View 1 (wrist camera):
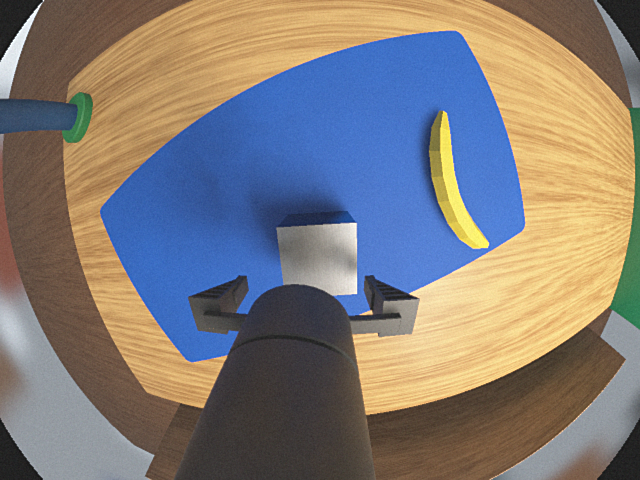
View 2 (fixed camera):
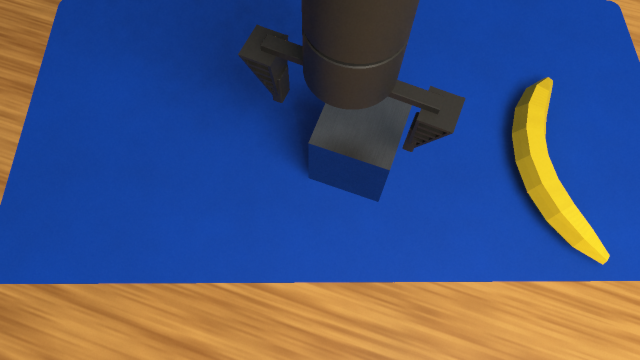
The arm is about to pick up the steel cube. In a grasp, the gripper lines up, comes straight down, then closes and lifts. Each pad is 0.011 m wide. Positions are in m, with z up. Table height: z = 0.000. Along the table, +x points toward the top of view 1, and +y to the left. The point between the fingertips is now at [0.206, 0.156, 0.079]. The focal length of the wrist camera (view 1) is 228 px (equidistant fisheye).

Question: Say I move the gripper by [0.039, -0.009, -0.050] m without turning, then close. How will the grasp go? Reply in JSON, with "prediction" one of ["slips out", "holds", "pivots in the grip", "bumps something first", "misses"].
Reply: {"prediction": "pivots in the grip"}
